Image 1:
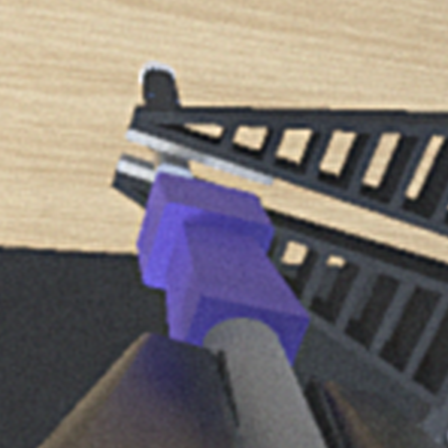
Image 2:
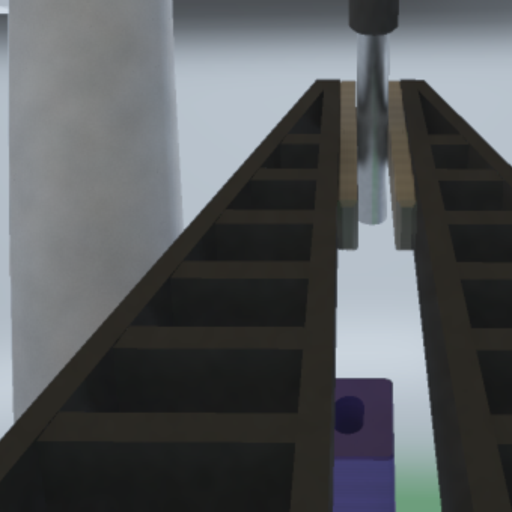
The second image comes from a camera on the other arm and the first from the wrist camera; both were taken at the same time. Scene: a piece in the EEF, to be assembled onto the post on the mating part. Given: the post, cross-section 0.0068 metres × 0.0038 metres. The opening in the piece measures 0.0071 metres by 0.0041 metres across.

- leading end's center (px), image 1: (195, 220)
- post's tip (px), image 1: (173, 177)
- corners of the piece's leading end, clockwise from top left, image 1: (156, 169), (258, 193), (232, 268), (134, 246)
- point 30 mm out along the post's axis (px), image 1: (183, 237)
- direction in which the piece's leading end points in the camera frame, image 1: [-0.08, -0.52, 0.85]
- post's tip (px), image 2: (371, 210)
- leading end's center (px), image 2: (348, 414)
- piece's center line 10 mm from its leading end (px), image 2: (350, 481)
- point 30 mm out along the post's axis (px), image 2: (369, 412)
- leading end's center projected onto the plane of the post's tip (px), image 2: (349, 214)
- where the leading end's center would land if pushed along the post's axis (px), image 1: (184, 164)
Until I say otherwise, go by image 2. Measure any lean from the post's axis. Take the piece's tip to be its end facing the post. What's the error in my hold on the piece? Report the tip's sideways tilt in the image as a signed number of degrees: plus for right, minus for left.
-1.8°
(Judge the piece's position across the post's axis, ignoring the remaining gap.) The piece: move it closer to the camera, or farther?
Farther
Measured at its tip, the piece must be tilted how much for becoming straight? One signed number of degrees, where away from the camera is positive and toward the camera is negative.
-4.6°
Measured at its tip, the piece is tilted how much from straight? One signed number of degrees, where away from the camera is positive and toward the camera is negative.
+4.6°
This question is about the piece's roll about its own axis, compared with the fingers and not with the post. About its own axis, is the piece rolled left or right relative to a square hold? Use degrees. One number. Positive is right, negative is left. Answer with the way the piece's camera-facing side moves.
-2.1
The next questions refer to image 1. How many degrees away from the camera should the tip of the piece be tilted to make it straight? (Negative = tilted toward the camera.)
3.7°
